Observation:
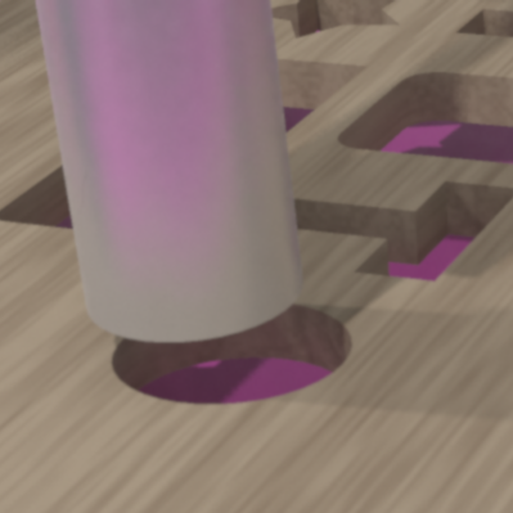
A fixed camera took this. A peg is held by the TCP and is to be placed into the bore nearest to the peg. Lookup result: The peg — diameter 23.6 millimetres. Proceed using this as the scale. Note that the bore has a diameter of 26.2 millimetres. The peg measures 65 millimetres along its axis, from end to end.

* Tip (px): (194, 292)
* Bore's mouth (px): (232, 350)
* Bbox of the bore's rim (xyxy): [112, 300, 352, 404]
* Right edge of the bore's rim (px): (351, 338)
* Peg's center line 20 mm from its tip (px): (170, 119)
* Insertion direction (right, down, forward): [0.05, 0.88, 0.48]
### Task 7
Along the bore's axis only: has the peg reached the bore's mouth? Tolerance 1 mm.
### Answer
No
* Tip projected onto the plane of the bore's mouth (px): (200, 344)
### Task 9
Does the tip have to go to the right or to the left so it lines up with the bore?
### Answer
Right
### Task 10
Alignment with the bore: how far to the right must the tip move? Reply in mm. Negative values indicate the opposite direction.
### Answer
+3.4
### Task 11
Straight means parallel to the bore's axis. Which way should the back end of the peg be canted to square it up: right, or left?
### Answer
It should be canted right.
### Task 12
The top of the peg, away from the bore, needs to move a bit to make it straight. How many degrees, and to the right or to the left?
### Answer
2° to the right
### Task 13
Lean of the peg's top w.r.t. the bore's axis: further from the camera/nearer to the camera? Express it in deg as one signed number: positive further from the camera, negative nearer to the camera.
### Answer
-1
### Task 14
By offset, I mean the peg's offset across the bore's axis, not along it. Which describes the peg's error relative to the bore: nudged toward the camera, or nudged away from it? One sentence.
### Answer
It's nudged away from the camera.
